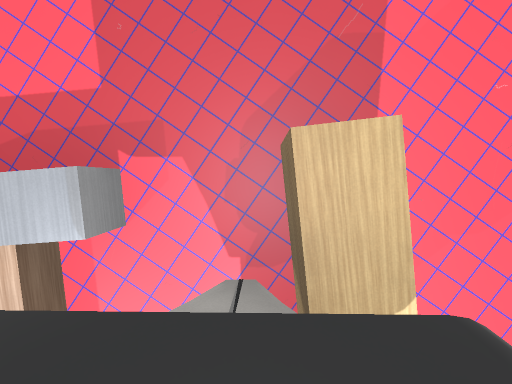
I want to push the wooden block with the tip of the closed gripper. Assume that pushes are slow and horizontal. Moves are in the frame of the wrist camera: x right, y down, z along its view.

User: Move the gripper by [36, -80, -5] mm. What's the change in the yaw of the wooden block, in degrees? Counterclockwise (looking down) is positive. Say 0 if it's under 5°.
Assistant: -21
